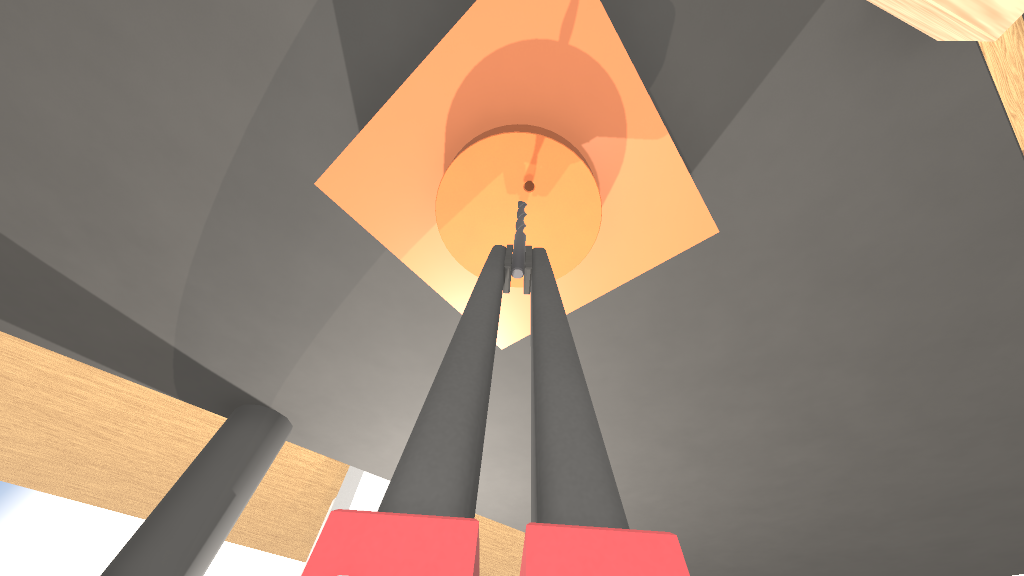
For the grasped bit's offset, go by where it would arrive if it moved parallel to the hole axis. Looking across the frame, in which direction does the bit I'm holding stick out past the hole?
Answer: To the left.

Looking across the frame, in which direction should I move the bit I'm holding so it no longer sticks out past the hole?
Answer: To the right.

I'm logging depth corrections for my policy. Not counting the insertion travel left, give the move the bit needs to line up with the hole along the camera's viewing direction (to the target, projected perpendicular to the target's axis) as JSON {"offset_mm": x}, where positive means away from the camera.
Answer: {"offset_mm": -6.6}

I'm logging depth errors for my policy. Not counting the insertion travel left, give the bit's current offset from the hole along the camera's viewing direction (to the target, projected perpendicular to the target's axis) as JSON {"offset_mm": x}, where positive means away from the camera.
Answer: {"offset_mm": 6.6}

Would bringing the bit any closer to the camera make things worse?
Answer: No
